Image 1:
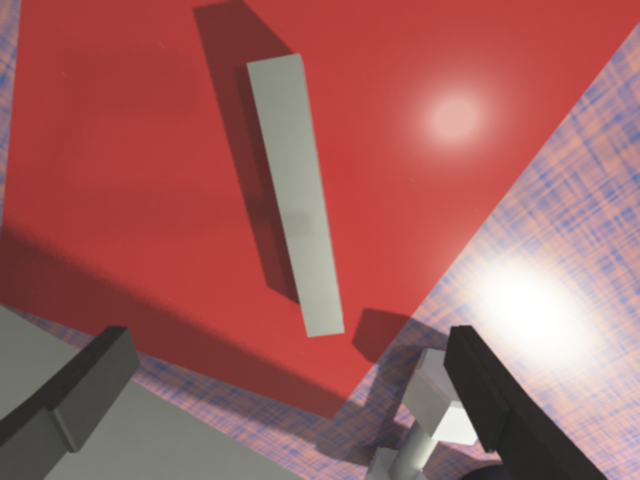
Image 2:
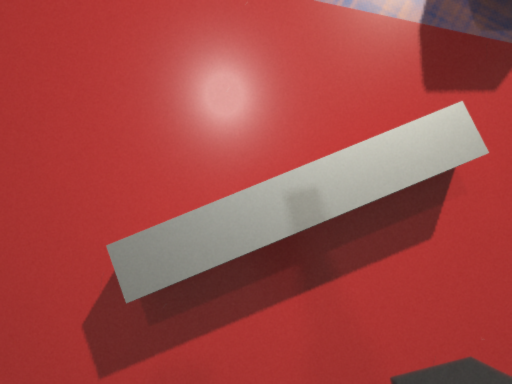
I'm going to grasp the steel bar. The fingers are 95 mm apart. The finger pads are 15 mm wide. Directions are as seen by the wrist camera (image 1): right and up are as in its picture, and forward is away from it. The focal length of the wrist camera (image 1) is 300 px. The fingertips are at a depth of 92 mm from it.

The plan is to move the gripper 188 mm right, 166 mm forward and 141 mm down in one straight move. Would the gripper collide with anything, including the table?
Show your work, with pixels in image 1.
Path of the gripper's tip: (290, 345) to (528, 441)
Height above the table: 139 mm to 42 mm
After 239 mm, a finger hits the dumbbell at (448, 441).
Answer: Yes.

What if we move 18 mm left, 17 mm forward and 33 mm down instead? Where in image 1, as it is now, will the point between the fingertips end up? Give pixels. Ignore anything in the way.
(245, 419)

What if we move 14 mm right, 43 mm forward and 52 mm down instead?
(331, 428)
